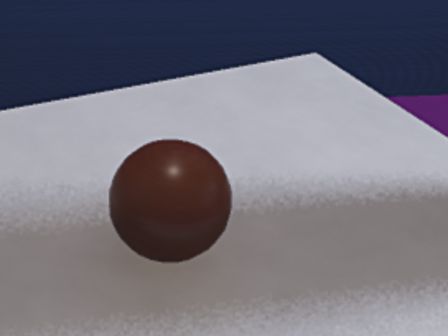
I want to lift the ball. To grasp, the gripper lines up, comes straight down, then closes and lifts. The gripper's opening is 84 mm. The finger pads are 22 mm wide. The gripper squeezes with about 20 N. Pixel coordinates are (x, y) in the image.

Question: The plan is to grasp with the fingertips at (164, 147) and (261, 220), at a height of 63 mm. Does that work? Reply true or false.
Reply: false
